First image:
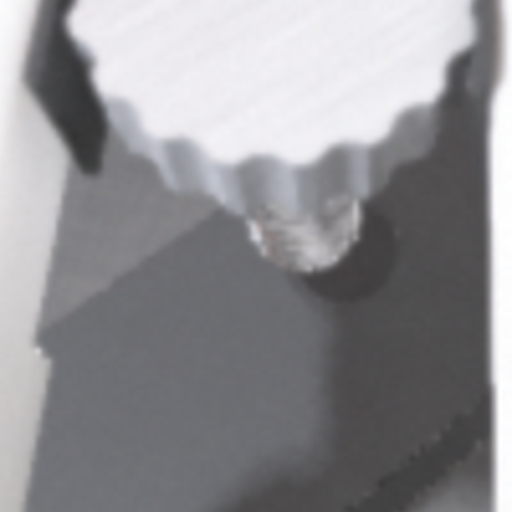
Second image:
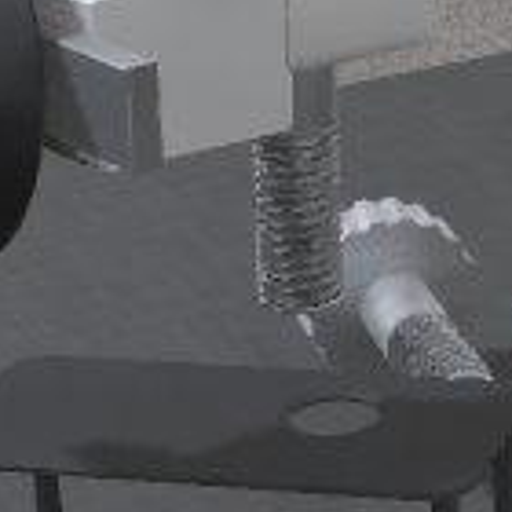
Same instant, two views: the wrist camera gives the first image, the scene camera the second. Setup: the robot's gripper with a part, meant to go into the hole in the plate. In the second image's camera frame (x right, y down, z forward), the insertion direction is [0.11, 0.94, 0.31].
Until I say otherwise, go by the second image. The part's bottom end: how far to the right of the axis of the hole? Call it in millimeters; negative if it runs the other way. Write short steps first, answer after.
Tip at [301, 297], hole at [333, 411]
Gap along the axis ≈ 22.0 mm
Pushed straight in, it lands at [310, 408]
Its miss has a component of 23.0 px left
Scale that way ≈ 5.49 px/mm
Offset = 23.0 / 5.49 = 4.2 mm
Answer: -4.2
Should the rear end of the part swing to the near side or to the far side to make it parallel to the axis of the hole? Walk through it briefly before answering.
If it were straight, the part would be seen about 68° from end-on
It's seen about 65° from end-on
Its rear end leans 68 - 65 = 3° to the near side, so its tip points to the far side
Answer: Far side
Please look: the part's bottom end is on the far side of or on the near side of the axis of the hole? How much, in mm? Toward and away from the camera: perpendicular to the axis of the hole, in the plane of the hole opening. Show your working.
The second image: tip at [301, 297], hole at [333, 411]
The first image: tip at [305, 220], hole at [346, 249]
Let g be the gap along the axis, d the offset away from the second image's camera, and s the offset to the right in the second image
s ≈ -4.2 mm
In the second image it looks 21.0 mm out along the axis: 0.92 g + 0.4 d = 21.0
In the first image it looks -4.5 mm across the axis (right is positive): -0.63 d + 0.77 s = -4.5
Solving: g = 22.0 mm, d = 2.0 mm
Answer: Far side, 2.0 mm
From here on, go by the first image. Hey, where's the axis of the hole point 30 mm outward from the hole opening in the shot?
[328, 185]
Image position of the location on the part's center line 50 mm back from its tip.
[290, 75]
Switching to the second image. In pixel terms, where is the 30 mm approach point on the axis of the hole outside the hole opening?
[321, 258]
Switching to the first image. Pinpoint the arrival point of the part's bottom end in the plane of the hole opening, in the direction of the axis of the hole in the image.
[320, 264]
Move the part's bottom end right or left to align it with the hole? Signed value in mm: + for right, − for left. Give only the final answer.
4.6
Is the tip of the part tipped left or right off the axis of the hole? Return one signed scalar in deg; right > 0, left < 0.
-4
